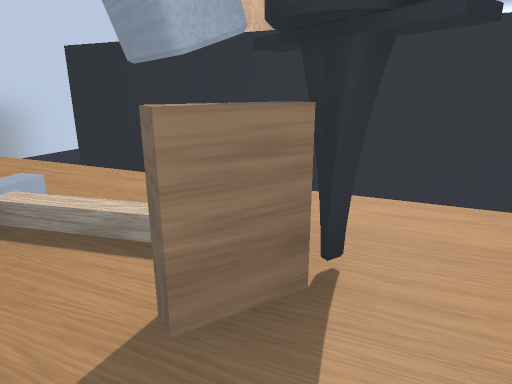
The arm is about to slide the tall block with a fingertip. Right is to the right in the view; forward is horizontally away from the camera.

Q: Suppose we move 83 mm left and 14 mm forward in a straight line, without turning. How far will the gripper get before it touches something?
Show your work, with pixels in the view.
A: Path of the gripper's tip: (331, 257) to (179, 246)
Height above the table: 5 mm to 5 mm
After 19 mm, a finger hits the tall block at (290, 101).
Answer: About 19 mm
